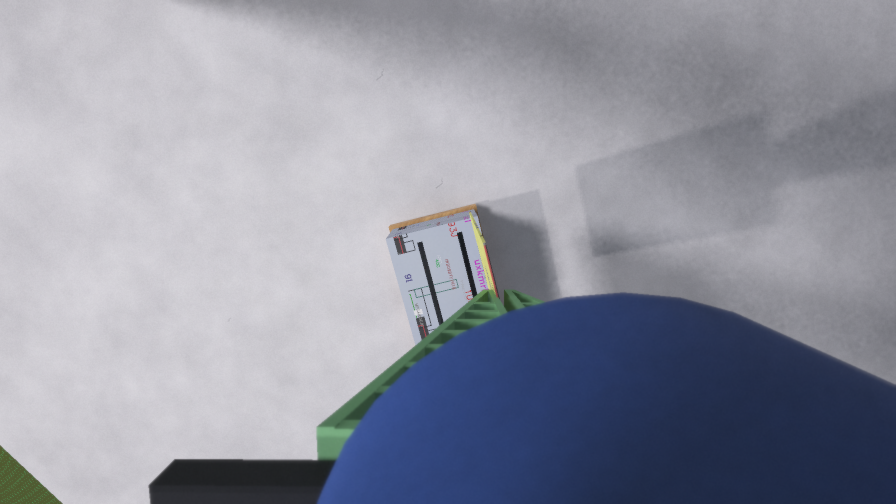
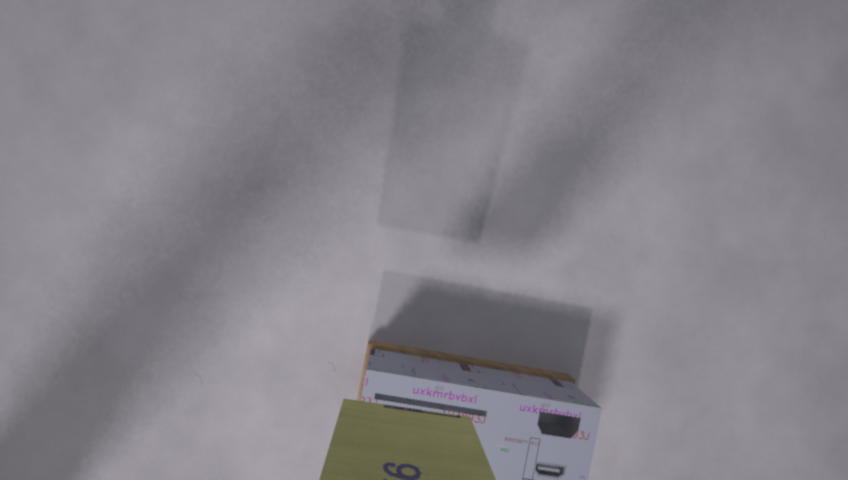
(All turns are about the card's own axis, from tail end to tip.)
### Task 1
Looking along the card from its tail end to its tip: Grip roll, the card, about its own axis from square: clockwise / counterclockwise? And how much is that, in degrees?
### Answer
15° counterclockwise
